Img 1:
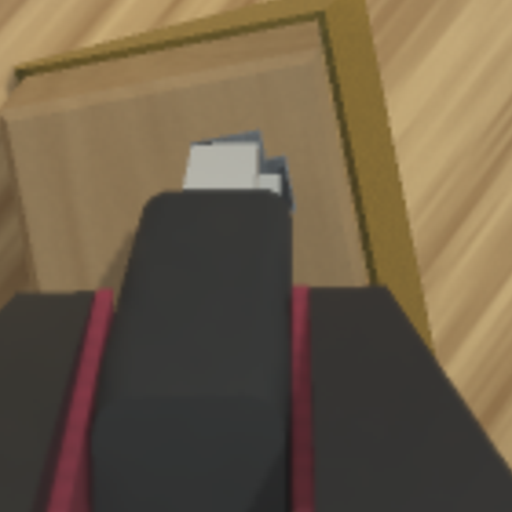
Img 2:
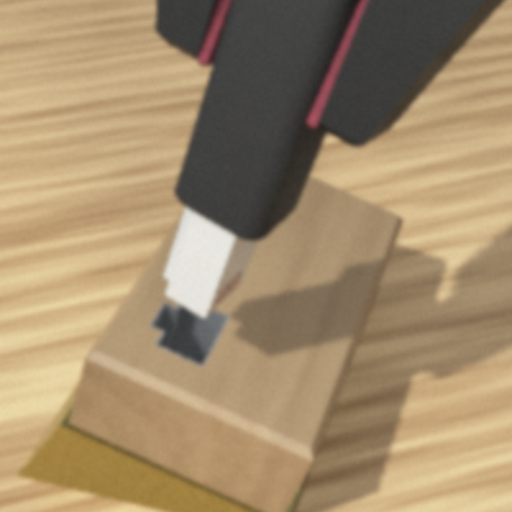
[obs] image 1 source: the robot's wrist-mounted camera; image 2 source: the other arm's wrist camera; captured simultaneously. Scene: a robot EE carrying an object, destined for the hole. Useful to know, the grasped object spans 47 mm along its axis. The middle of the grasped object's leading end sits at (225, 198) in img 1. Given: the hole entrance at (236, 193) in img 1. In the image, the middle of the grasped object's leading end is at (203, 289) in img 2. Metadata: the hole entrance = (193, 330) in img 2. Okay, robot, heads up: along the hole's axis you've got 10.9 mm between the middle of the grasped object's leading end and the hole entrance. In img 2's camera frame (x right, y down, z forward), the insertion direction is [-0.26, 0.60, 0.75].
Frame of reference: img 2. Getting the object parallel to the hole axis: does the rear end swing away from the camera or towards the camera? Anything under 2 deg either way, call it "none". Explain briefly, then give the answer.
If it were straight, the object would be seen about 51° from end-on
It's seen about 54° from end-on
Its rear end leans 54 - 51 = 3° away from the camera, so its tip points towards the camera
=> towards
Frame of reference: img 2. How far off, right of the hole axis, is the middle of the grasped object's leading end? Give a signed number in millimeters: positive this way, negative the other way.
-0.5
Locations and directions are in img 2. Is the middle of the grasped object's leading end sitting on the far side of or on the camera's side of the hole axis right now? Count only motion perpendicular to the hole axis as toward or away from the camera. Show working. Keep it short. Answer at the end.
Img 2: tip at (203, 289), hole at (193, 330)
Img 1: tip at (225, 198), hole at (236, 193)
Let g be the gap along the axis, d the offset away from img 2's camera, and s the offset to the right in img 2
s ≈ -0.5 mm
In img 2 it looks 6.0 mm out along the axis: 0.75 g + 0.67 d = 6.0
In img 1 it looks 0.6 mm out along the axis: 0.33 g + 0.85 d + 0.42 s = 0.6
Solving: g = 10.9 mm, d = -3.3 mm
=> camera's side
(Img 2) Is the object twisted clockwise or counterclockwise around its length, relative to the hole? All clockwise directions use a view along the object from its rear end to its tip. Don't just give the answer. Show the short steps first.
Across its tip, its midline runs from (178, 274) to (229, 305)
Matched to the hole, that would run from (175, 276) to (231, 302)
So it's rolled about 10° clockwise
=> clockwise
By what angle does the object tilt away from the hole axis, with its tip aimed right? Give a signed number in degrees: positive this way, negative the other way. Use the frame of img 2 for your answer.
-1
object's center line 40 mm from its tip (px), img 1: (197, 430)
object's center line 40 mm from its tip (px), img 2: (301, 19)
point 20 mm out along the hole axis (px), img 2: (229, 228)
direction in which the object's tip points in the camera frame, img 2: [-0.28, 0.64, 0.71]
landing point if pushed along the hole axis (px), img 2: (185, 343)
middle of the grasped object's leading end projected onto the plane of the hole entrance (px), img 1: (231, 164)
